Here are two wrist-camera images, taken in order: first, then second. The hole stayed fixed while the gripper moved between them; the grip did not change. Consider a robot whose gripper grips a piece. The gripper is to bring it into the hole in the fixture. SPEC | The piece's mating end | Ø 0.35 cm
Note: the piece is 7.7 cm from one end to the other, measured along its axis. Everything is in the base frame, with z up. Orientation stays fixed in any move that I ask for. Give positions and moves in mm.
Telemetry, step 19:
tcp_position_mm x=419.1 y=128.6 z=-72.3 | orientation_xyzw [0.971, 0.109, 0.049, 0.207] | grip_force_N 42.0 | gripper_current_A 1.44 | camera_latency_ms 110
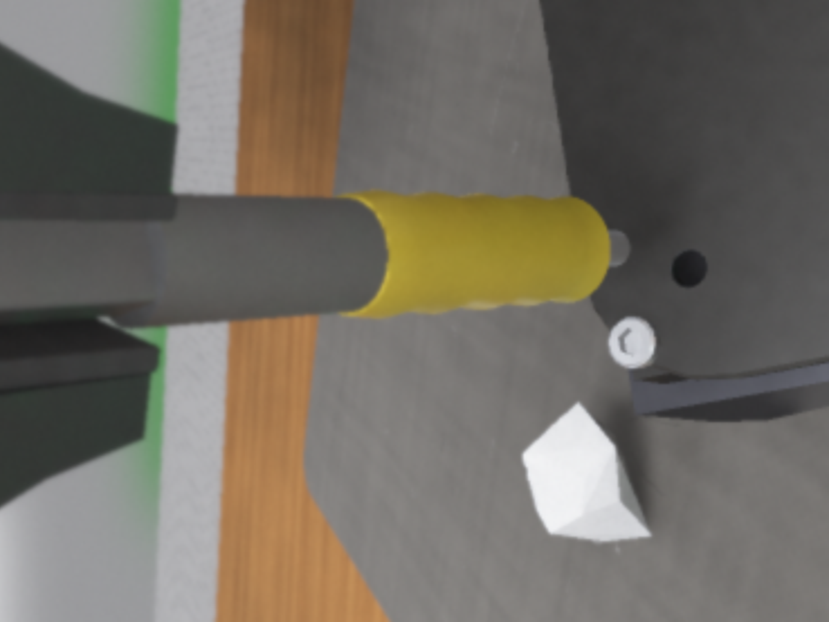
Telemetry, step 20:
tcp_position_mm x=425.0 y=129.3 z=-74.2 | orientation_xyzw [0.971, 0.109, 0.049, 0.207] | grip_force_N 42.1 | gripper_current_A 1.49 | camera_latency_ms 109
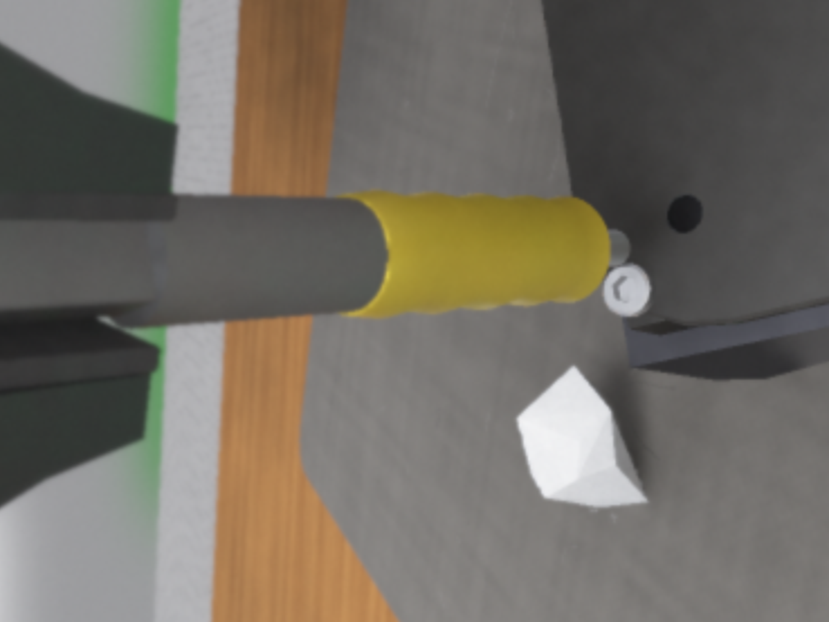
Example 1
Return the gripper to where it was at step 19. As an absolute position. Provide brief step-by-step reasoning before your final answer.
Now at x=425.0 y=129.3 z=-74.2
Move by x=-5.9 y=-0.7 z=1.9
x: 425.0 - 5.9 = 419.1
y: 129.3 - 0.7 = 128.6
z: -74.2 + 1.9 = -72.3
So: x=419.1 y=128.6 z=-72.3
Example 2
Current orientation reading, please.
[0.971, 0.109, 0.049, 0.207]
